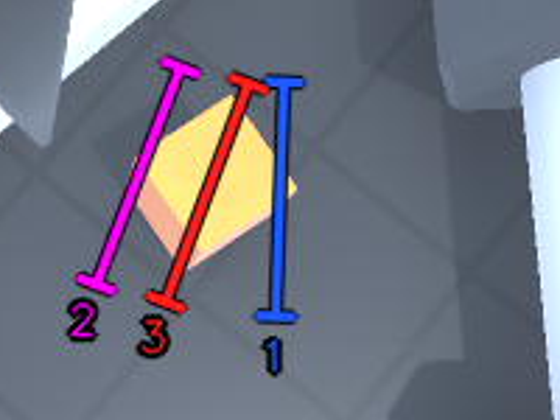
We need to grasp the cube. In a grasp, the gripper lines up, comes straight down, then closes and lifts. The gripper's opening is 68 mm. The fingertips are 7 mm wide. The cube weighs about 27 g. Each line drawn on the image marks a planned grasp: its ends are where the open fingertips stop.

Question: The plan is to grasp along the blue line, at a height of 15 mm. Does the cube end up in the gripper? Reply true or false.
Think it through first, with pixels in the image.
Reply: Open fingertips: (275, 316) and (284, 82)
Way in: clear.
The fingers overlap it by 16 mm from their tips.
They meet a corner or a slope.
That's too steep for friction to hold.
Answer: false
